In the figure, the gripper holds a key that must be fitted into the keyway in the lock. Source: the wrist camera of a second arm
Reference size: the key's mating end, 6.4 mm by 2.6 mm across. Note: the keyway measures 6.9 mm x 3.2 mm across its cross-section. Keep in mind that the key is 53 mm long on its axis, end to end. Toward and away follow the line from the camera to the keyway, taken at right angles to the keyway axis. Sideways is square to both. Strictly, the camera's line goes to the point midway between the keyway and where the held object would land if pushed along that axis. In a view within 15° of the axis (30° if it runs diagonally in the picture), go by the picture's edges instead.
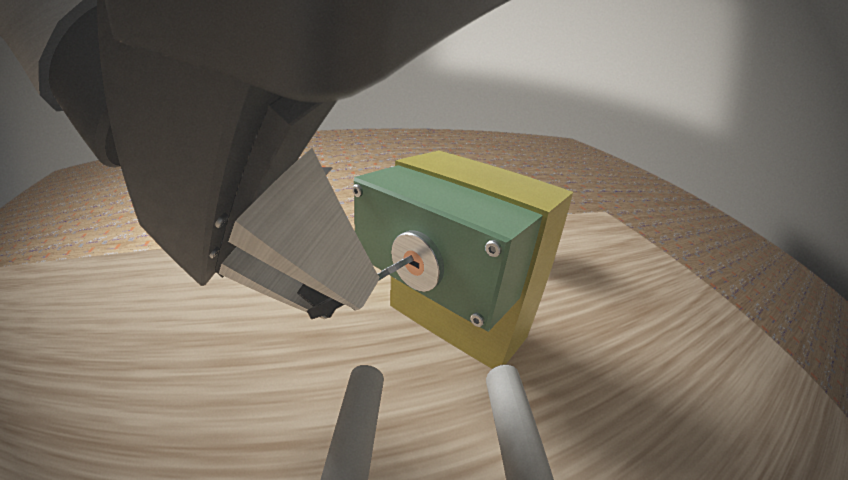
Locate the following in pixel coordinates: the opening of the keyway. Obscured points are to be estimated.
(413, 263)

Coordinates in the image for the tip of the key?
(411, 257)

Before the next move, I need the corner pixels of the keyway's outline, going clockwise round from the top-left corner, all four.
(408, 257), (419, 263), (419, 269), (407, 263)

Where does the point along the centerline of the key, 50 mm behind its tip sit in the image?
(320, 309)

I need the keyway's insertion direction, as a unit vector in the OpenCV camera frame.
[0.65, -0.33, 0.69]

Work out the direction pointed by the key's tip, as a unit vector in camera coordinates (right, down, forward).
[0.63, -0.33, 0.70]

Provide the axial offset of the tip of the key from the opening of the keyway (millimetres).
1.7 mm

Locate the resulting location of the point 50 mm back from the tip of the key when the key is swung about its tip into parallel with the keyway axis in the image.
(318, 308)

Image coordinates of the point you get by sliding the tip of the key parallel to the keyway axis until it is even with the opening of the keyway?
(414, 256)

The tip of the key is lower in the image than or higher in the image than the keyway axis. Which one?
Higher

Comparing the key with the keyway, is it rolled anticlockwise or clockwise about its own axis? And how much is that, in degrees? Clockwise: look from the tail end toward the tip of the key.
Anticlockwise, 42°

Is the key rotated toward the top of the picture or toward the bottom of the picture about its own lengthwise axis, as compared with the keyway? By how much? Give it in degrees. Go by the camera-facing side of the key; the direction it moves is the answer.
Up, 42°

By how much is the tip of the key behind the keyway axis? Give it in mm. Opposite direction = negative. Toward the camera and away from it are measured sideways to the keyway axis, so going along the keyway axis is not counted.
-2.5

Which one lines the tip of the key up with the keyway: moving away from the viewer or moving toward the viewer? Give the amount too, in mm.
Away, 2.5 mm

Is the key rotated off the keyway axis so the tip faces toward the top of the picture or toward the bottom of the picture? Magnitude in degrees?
Up, 1°
